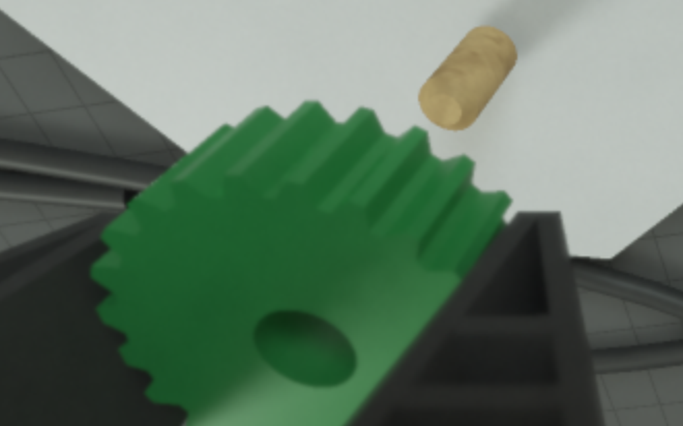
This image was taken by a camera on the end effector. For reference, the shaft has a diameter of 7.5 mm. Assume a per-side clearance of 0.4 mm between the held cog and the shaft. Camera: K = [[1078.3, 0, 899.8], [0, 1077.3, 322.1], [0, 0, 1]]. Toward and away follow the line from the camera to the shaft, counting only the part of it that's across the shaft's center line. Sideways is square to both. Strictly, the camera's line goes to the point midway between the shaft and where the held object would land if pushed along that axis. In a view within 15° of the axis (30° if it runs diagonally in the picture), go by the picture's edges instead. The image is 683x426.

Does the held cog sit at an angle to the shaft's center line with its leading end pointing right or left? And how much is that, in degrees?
right, 1°
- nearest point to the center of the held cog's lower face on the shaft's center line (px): (292, 302)
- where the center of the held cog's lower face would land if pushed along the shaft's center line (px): (504, 79)
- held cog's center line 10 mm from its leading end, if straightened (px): (324, 328)
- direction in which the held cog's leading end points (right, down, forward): [0.03, -0.60, 0.80]
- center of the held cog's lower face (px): (370, 265)
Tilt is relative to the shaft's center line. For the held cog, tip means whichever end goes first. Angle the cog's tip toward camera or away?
away
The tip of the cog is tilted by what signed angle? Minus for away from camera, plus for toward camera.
+2°
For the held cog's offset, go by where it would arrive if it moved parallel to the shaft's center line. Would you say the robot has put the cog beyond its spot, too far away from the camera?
No
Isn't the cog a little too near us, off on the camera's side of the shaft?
Yes
